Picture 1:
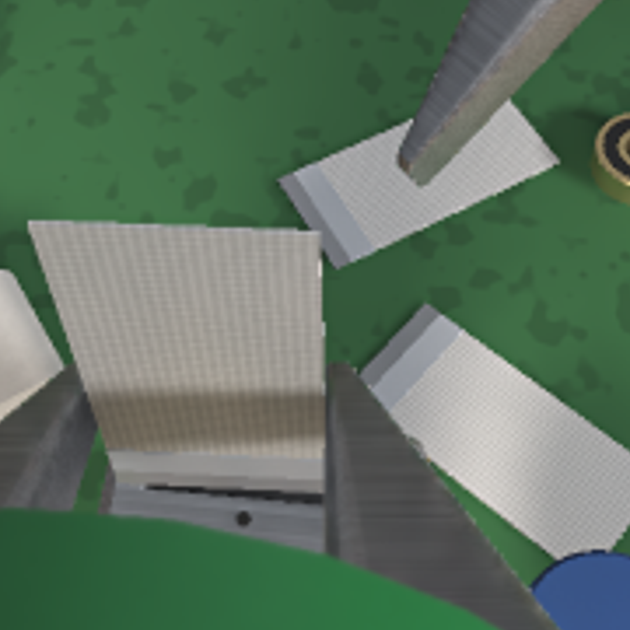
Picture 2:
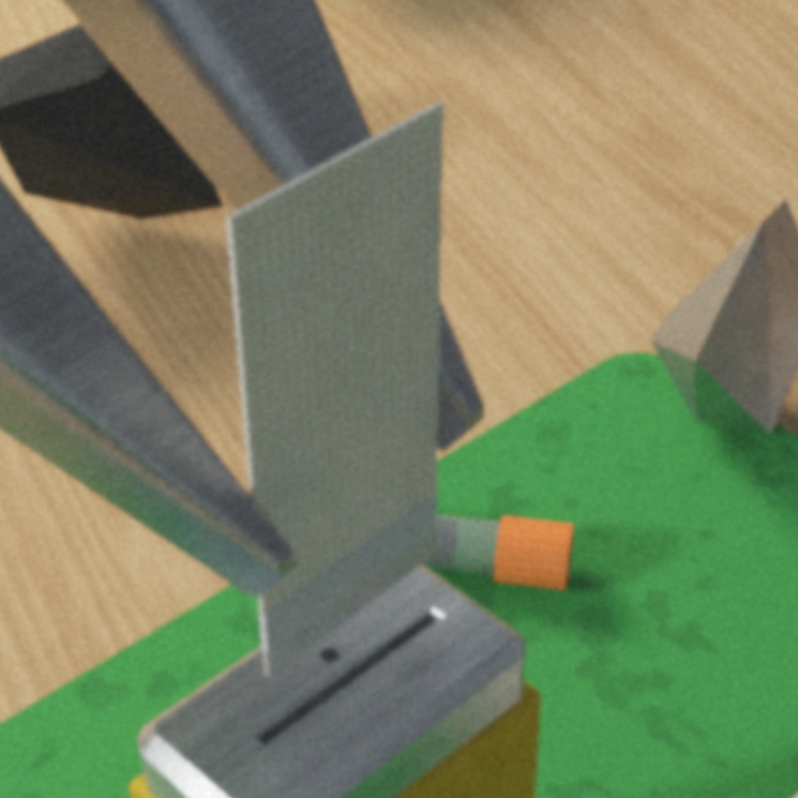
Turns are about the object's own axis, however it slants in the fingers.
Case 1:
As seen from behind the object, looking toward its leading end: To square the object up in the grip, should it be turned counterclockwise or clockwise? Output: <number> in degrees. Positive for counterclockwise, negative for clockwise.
3
